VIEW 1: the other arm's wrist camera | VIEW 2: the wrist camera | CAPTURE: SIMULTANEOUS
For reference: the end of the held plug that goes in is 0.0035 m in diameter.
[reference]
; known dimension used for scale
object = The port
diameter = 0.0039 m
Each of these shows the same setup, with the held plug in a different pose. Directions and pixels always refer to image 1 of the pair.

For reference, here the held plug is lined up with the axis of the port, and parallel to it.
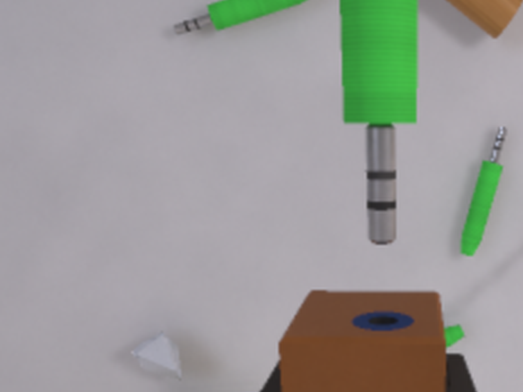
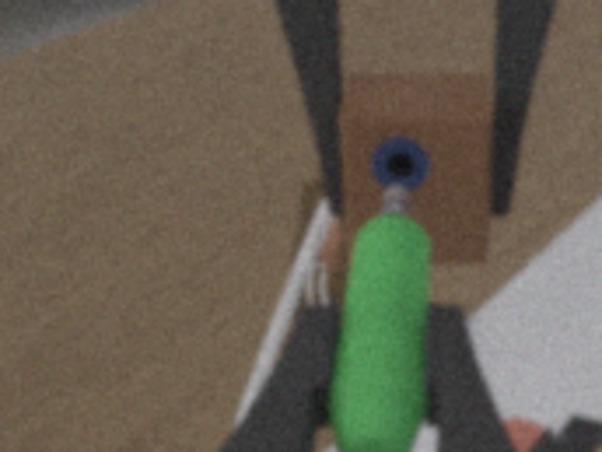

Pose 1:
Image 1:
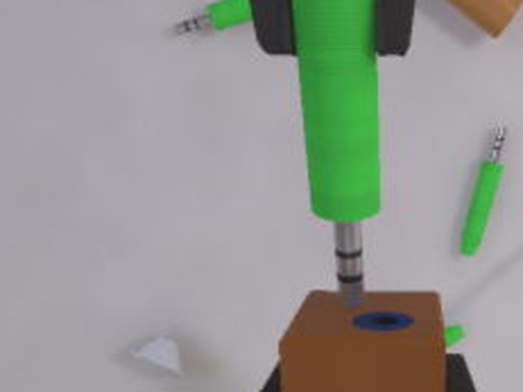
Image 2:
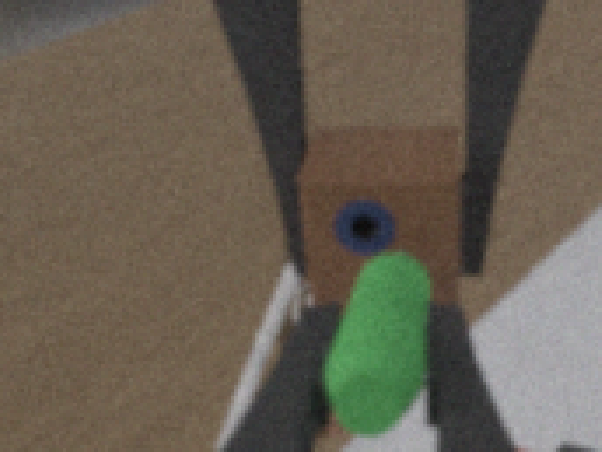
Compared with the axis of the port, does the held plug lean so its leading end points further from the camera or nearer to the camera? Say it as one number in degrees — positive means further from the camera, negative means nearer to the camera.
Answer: 16
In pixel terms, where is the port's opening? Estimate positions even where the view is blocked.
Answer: (382, 320)

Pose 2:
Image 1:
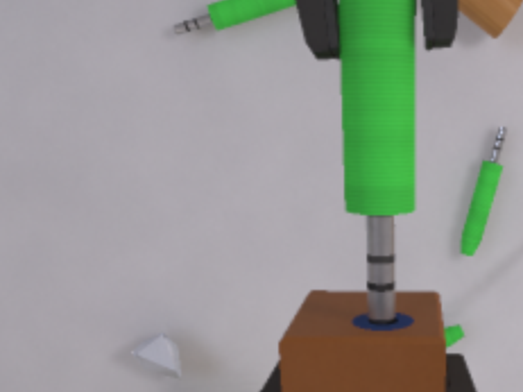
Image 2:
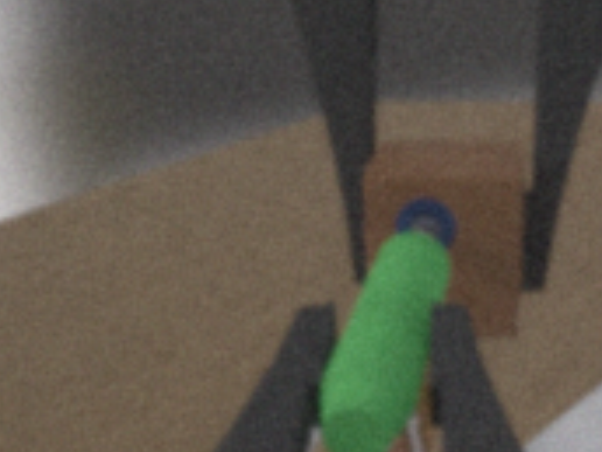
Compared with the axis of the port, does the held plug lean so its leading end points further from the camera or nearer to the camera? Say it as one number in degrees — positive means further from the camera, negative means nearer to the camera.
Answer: 0
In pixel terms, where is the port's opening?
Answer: (382, 320)

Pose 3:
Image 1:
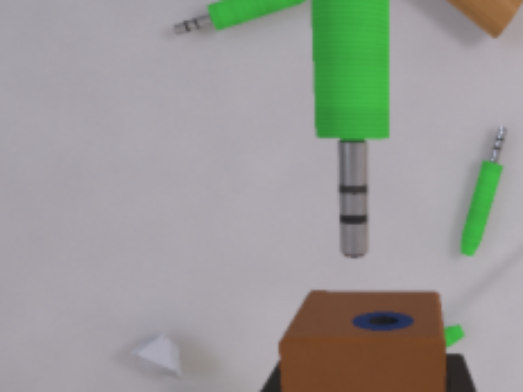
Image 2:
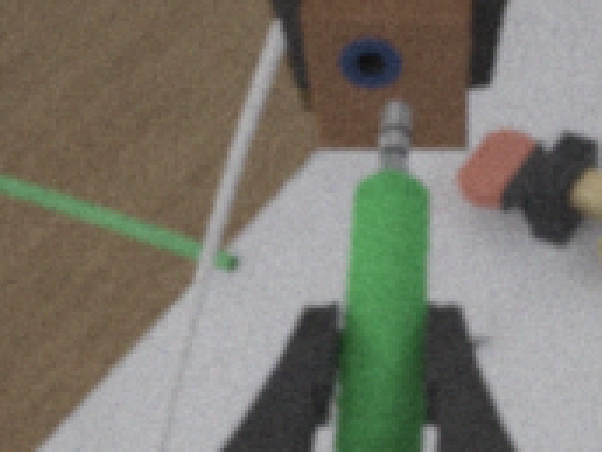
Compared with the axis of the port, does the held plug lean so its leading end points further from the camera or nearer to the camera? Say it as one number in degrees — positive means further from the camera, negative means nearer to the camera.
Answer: 0
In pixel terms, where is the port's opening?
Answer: (382, 320)
